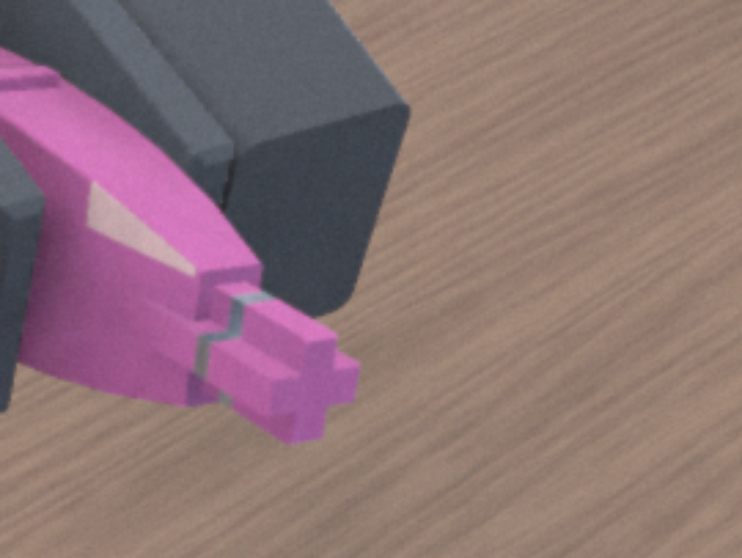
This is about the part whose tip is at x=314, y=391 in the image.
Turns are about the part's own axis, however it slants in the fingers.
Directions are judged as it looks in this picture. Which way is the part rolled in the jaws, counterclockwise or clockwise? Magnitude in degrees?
10° clockwise
